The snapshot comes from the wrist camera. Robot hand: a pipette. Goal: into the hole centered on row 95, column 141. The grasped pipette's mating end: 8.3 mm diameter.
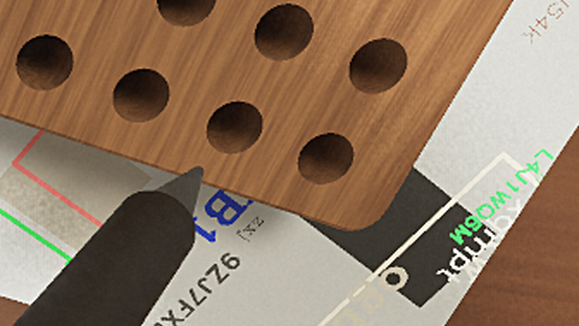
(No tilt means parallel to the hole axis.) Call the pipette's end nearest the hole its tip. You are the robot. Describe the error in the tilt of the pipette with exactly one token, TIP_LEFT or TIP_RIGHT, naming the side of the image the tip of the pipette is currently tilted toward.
TIP_RIGHT
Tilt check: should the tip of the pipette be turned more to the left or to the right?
left
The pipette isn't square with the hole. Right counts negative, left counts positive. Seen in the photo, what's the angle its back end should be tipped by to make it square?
-34°
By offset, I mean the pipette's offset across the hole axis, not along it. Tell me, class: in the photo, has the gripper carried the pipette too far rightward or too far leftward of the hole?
It has carried it too far rightward.
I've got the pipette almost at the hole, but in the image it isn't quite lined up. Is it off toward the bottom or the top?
bottom
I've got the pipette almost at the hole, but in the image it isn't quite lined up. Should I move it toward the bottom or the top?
top
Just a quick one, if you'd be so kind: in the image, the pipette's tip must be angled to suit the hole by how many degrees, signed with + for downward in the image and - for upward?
+2°
